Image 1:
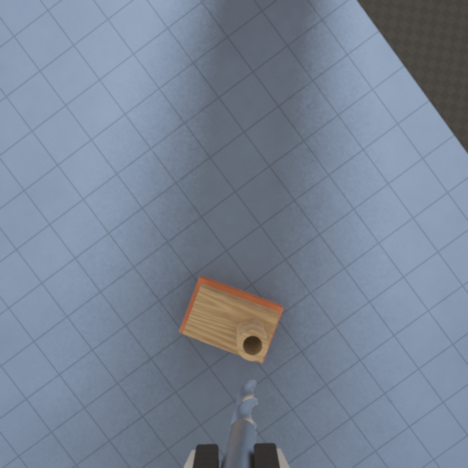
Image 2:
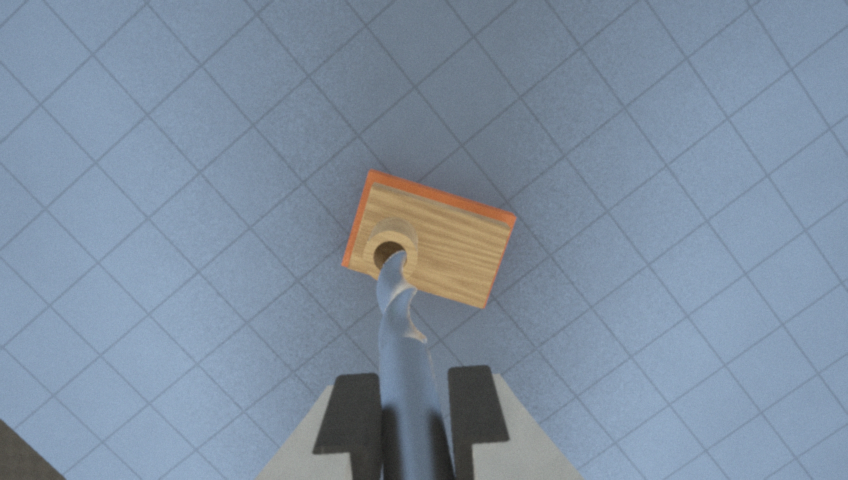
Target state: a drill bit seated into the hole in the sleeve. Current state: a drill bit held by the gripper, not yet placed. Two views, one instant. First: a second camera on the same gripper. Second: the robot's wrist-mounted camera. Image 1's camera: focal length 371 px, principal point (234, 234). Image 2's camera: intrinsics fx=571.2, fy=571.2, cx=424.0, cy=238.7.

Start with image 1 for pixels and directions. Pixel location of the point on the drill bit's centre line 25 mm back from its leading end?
(246, 406)
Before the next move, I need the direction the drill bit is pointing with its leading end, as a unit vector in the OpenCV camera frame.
[0.09, 0.09, 0.99]
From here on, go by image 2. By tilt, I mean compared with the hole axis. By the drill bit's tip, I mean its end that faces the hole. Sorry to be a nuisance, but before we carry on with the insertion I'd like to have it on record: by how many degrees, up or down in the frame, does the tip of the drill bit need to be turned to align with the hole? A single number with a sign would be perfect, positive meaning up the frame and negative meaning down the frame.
-6.4°
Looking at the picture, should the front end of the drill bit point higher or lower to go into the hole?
lower
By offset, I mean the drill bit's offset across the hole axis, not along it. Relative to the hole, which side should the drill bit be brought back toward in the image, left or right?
Left
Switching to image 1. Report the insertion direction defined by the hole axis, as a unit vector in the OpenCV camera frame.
[0.00, -0.03, 1.00]
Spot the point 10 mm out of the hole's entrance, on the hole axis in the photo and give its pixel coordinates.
(253, 351)
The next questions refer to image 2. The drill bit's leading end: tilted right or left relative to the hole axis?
left
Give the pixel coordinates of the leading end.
(393, 264)
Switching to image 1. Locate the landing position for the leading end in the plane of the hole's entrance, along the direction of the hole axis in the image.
(246, 358)
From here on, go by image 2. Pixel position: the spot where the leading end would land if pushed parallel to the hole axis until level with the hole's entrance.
(399, 234)
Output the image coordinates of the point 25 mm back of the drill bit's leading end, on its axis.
(398, 301)
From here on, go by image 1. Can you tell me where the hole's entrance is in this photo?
(252, 345)
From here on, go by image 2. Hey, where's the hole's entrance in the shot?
(390, 257)
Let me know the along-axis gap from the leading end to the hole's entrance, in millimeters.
41
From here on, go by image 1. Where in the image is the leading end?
(248, 388)
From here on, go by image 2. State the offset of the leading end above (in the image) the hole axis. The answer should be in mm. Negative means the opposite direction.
8
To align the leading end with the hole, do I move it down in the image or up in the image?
down
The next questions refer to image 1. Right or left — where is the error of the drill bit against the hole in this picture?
Left
